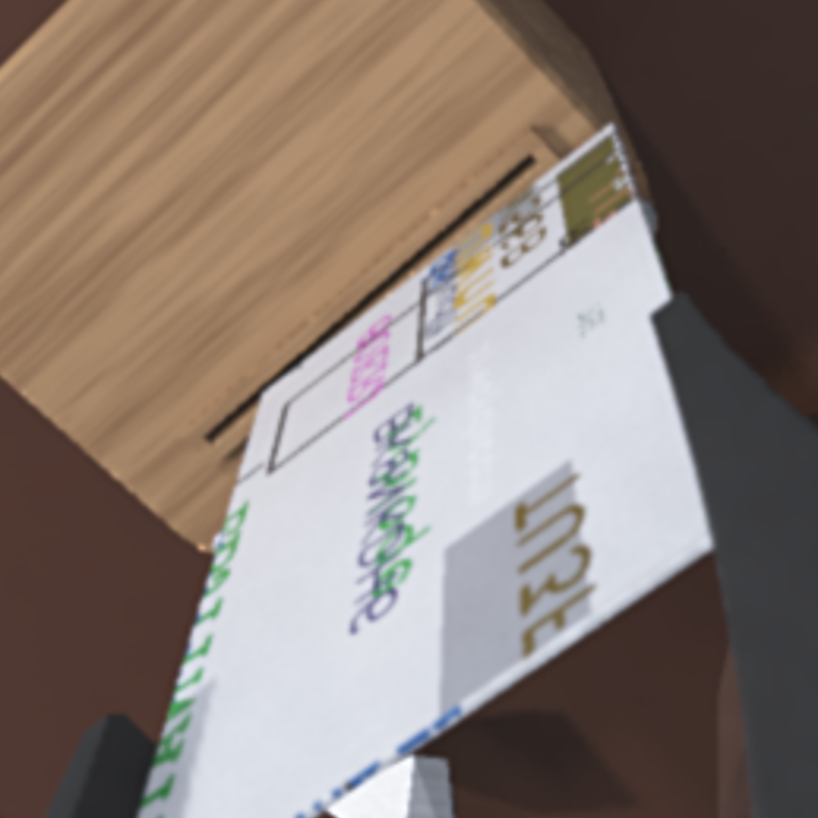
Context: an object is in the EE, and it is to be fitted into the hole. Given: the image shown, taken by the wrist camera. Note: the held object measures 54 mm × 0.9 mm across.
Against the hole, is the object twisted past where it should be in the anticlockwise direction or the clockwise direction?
clockwise
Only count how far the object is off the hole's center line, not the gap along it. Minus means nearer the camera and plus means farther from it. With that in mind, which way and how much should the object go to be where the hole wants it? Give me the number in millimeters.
+6 mm
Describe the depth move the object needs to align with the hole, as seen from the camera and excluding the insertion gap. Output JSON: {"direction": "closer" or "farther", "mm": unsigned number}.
{"direction": "farther", "mm": 6}
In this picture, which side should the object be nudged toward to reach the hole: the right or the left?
It should be nudged toward the left.
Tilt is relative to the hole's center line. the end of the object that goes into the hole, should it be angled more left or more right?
left
